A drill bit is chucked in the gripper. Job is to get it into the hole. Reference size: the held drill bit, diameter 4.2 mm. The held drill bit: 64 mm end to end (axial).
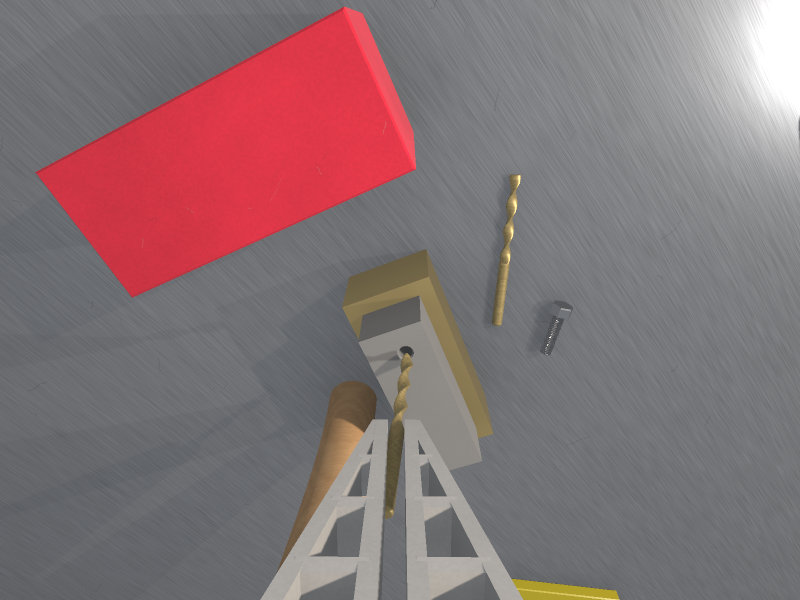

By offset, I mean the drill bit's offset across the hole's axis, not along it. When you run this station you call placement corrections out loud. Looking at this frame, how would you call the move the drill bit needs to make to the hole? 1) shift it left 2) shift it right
1
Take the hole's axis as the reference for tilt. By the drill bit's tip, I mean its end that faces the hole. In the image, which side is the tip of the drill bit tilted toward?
Right
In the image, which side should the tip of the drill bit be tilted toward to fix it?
Left
